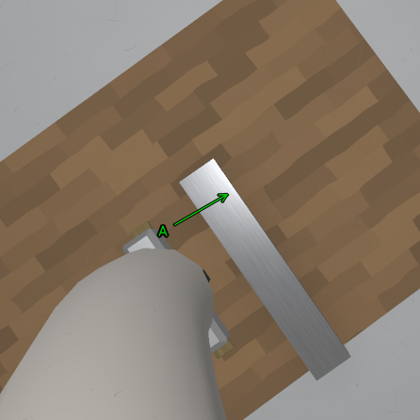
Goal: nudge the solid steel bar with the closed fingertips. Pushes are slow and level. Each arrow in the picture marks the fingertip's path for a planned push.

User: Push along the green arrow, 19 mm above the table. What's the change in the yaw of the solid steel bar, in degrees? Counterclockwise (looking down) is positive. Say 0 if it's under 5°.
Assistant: -16
